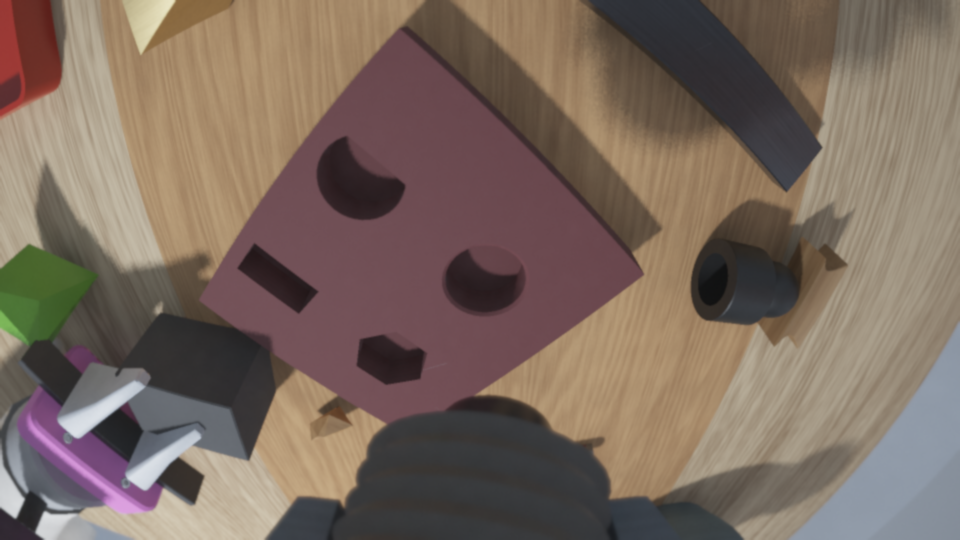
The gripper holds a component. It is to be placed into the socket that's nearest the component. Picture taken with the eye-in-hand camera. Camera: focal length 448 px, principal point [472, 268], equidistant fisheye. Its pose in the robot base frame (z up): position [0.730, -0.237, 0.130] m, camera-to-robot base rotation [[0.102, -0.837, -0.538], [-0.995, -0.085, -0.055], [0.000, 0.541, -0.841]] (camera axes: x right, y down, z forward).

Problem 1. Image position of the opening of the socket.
[485, 282]
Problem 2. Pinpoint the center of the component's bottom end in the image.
[496, 431]
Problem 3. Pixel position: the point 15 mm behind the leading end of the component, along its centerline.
[483, 497]
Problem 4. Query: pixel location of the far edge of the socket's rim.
[487, 314]
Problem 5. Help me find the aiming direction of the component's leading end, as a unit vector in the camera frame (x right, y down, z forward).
[0.18, -0.53, 0.83]
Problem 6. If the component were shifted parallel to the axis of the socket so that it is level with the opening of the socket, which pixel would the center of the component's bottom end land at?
[488, 262]
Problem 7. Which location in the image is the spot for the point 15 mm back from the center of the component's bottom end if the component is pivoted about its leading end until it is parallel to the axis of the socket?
[499, 498]
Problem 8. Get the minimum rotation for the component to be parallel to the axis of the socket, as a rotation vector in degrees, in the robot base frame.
[11, 1, 0]
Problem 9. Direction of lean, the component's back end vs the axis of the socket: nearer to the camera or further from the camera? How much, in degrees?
1.0° nearer
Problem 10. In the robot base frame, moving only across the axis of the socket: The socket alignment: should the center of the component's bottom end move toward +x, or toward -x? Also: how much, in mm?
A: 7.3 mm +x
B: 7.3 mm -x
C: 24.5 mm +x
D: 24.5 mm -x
B
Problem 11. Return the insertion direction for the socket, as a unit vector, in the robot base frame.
[0.00, 0.00, -1.00]
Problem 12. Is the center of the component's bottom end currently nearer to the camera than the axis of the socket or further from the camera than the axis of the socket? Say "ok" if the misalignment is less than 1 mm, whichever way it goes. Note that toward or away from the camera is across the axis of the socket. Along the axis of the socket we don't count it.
Nearer
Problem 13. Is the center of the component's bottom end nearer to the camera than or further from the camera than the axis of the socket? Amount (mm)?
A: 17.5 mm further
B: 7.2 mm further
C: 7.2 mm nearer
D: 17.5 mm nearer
C
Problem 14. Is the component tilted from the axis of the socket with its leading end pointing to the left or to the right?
Right
